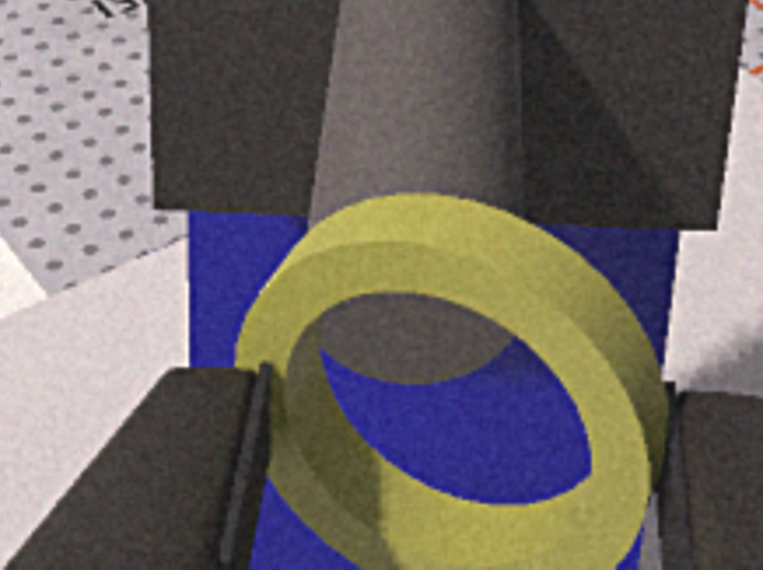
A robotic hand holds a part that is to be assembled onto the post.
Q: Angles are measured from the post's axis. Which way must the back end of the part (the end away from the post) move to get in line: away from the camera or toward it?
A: Away from the camera
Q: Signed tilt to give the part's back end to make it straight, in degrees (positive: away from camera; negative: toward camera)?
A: +3°
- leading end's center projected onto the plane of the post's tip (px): (466, 232)
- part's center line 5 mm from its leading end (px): (440, 420)
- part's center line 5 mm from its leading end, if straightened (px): (463, 426)
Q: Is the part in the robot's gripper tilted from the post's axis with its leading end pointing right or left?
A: right
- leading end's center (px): (464, 375)
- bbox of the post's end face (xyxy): [299, 206, 526, 384]
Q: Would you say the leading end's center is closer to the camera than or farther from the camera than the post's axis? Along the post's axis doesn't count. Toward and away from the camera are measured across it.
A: closer
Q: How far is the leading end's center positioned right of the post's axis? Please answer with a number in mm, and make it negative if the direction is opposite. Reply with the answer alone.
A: 4.4
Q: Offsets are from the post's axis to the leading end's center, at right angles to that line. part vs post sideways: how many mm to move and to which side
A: 4.4 mm, left
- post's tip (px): (412, 297)
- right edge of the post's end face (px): (526, 300)
